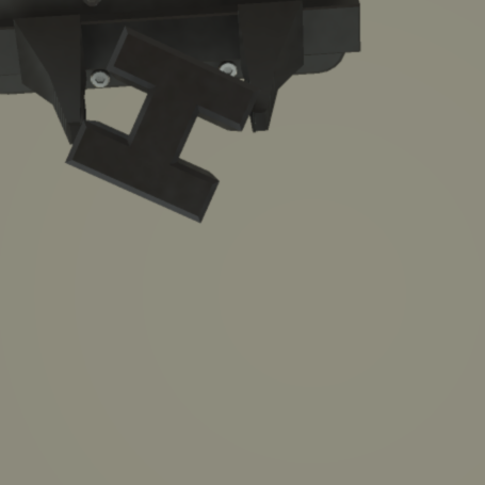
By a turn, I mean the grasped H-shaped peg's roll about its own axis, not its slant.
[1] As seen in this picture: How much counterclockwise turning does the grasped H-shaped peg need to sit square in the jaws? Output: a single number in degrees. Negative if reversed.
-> 28.5
